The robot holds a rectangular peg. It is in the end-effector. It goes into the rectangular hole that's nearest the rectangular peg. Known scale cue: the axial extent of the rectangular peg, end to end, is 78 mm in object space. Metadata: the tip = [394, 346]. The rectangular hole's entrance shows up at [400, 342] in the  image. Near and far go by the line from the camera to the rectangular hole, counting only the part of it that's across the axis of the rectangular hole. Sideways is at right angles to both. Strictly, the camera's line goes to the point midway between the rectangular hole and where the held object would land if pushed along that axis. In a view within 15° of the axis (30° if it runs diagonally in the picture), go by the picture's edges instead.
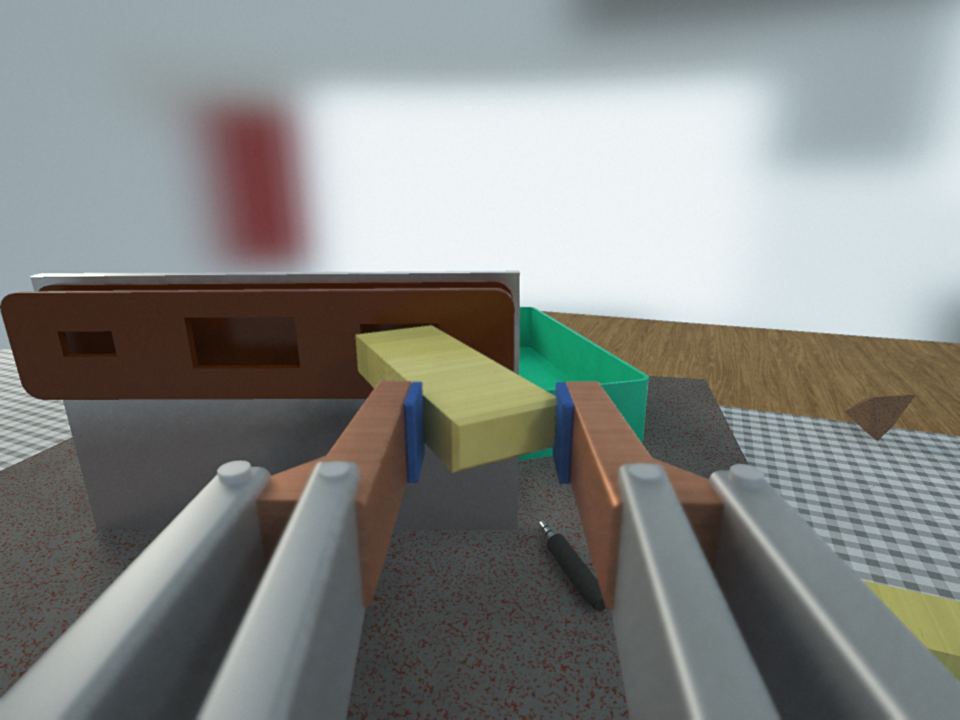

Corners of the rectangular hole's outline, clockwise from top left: [359, 324], [439, 323], [440, 360], [362, 360]
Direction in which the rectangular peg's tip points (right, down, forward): [-0.46, -0.27, 0.85]
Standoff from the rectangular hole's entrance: 6 mm
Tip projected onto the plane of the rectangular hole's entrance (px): [397, 342]
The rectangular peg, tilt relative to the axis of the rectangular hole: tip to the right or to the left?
Left
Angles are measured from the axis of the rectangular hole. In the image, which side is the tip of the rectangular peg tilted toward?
Left
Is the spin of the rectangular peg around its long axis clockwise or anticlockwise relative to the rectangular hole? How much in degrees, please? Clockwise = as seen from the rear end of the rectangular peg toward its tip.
Clockwise, 0.5°
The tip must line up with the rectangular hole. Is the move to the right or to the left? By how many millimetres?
Right, 1 mm
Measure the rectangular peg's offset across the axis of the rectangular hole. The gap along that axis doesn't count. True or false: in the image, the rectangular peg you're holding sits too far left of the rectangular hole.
True
